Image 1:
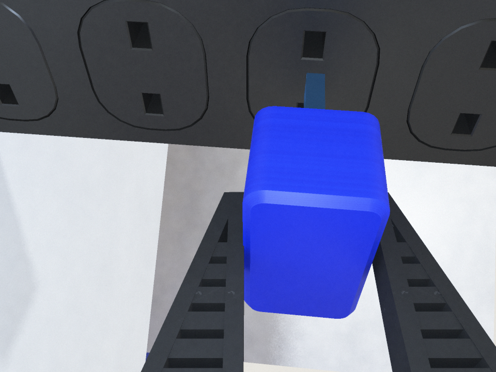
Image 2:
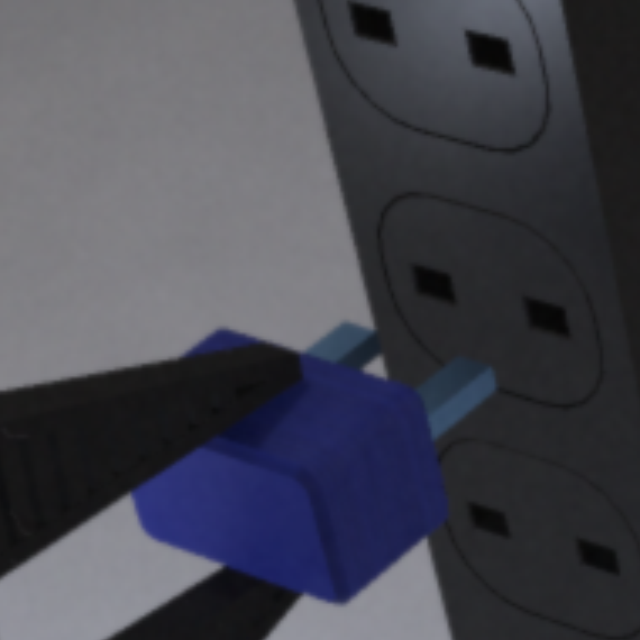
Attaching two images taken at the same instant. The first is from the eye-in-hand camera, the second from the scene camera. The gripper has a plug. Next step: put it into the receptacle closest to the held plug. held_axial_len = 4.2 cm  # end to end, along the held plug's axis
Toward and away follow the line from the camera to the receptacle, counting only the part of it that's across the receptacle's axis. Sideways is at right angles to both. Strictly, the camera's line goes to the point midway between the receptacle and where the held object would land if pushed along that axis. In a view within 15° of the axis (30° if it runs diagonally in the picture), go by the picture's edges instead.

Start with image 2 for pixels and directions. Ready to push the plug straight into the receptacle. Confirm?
Yes. It's lined up and straight, so push it straight in.

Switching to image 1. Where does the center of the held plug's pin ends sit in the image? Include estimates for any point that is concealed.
(309, 120)

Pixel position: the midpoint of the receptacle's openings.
(309, 82)

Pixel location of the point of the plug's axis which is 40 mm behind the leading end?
(306, 260)

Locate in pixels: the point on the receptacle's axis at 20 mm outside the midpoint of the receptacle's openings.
(308, 133)

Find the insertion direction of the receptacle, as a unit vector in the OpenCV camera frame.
[0.10, -0.75, 0.66]

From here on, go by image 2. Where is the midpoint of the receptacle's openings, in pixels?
(489, 301)

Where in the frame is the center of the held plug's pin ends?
(421, 352)

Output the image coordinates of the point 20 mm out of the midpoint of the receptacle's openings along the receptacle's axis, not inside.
(400, 371)

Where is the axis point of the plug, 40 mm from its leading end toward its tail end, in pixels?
(232, 501)

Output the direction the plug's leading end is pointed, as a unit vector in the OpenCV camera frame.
[0.55, -0.53, 0.65]

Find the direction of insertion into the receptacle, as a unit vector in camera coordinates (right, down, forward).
[0.55, -0.53, 0.65]

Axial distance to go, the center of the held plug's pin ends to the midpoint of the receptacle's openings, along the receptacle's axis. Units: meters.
0.0152 m

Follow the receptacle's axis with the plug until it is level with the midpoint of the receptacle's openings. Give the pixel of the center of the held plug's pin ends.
(489, 300)

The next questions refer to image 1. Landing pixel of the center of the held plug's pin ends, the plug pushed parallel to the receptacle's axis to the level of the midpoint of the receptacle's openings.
(310, 82)

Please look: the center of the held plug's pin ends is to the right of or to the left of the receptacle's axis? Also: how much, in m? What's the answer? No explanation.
right, 0.0002 m
